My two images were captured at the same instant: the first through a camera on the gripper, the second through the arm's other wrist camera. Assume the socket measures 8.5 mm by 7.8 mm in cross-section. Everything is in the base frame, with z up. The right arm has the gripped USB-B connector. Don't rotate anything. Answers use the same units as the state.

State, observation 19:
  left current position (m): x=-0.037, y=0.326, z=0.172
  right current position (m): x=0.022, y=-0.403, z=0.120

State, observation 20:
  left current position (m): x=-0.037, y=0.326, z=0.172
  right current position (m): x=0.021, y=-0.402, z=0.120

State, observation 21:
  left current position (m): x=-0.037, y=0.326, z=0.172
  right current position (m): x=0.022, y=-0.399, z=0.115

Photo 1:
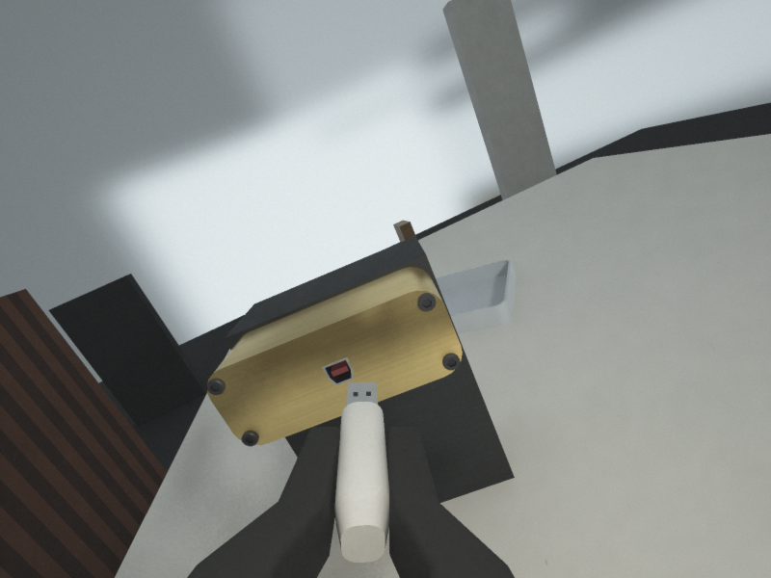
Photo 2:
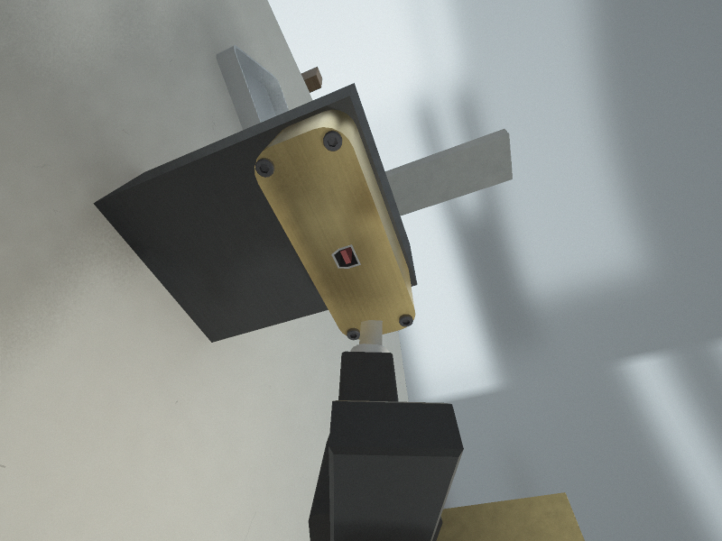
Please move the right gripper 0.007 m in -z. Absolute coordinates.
x=0.022, y=-0.399, z=0.108
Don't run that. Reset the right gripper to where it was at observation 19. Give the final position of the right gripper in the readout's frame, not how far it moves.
x=0.022, y=-0.403, z=0.120
